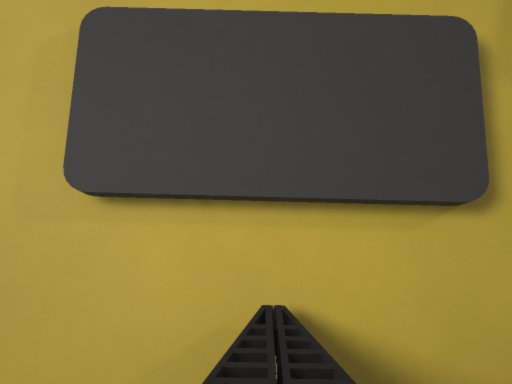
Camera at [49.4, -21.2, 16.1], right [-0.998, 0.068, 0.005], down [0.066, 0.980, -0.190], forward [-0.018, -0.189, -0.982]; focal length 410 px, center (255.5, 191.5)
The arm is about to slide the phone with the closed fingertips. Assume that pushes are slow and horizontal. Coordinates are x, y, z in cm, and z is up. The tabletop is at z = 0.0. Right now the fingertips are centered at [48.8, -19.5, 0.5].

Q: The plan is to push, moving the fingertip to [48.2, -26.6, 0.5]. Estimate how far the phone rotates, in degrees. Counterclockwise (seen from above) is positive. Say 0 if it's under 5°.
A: 0

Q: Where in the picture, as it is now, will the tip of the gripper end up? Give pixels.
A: [274, 132]

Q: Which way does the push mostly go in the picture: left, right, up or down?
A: up

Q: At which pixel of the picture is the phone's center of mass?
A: [276, 104]

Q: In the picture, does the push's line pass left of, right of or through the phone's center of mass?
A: Through it
